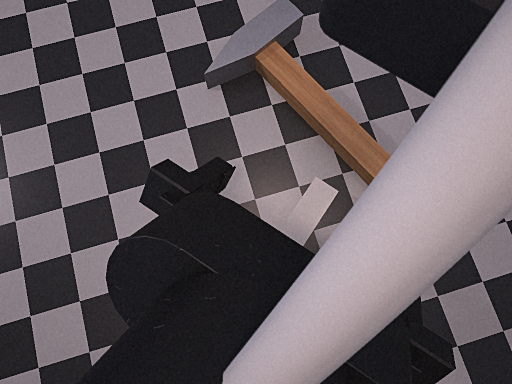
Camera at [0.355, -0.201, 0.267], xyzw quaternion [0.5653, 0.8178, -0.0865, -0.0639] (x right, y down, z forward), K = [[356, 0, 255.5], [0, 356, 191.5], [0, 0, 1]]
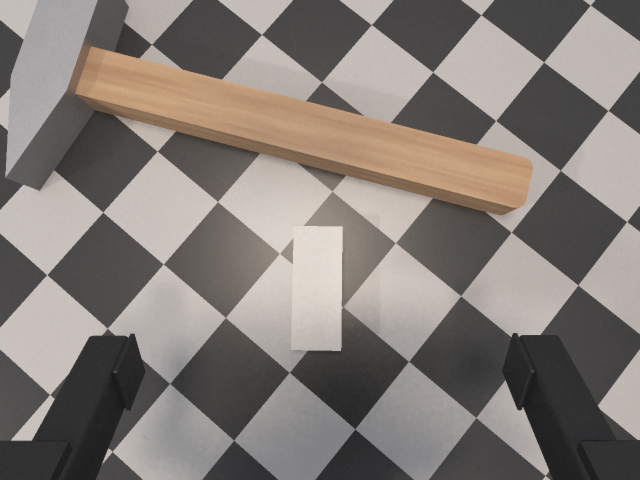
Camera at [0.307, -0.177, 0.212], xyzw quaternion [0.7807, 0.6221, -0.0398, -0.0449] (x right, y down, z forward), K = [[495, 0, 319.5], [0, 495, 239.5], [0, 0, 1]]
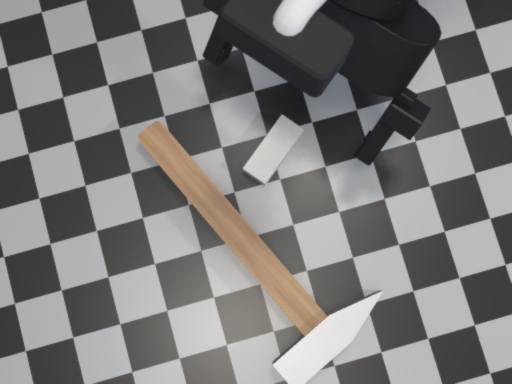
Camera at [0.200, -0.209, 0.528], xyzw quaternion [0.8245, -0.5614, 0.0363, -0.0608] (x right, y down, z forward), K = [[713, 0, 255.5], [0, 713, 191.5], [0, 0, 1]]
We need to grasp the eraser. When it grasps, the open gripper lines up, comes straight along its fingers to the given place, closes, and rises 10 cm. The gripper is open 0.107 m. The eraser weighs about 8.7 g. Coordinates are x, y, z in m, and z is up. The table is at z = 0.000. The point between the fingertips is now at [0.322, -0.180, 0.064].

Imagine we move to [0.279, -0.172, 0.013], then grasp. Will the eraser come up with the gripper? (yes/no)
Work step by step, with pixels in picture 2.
Open fingertips: [187, 228] and [450, 227]
Their height above the table: 0.013 m
Way in: clear.
The fingers overlap it by 0.004 m from their tips.
Width at the pads: 0.019 m
Once gripped, the pads press on it head-on.
Weight: about 8.7 g
Center of mass: [317, 287]
The pads can hold that.
Answer: yes

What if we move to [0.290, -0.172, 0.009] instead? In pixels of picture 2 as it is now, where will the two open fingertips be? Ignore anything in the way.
[195, 255] and [456, 255]

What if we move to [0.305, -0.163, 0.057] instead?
[194, 282] and [538, 281]

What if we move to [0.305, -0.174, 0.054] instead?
[161, 292] and [499, 291]
